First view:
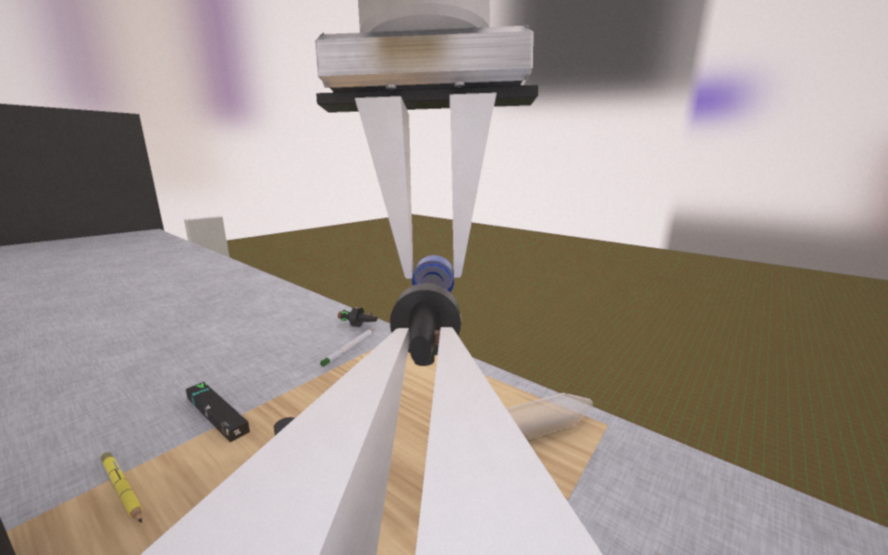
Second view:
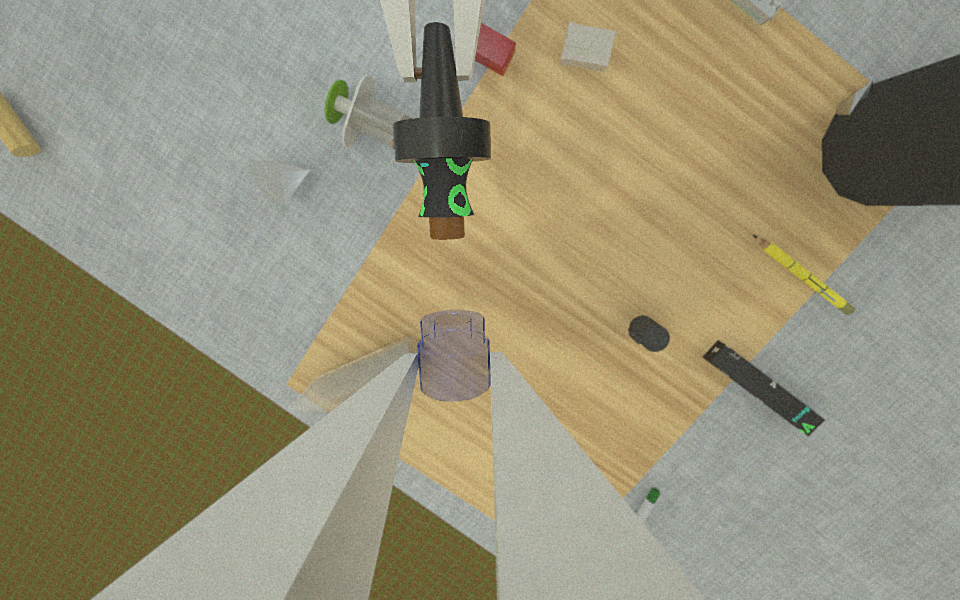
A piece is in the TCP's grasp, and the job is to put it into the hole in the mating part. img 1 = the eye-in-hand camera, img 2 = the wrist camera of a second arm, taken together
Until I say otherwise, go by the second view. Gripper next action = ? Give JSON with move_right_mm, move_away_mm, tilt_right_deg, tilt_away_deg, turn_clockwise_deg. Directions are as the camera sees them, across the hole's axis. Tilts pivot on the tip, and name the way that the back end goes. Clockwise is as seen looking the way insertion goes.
{"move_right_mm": 0.3, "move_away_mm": 0.2, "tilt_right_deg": 0, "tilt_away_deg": 0, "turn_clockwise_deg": 0}
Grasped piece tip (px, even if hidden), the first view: [429, 299]
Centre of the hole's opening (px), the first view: [432, 285]
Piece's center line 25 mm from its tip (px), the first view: [426, 317]
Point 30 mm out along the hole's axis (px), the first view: [428, 302]
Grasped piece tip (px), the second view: [447, 237]
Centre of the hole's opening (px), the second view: [452, 318]
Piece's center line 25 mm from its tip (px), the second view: [443, 152]
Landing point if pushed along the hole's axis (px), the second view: [451, 318]
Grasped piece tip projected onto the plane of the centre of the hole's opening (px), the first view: [432, 284]
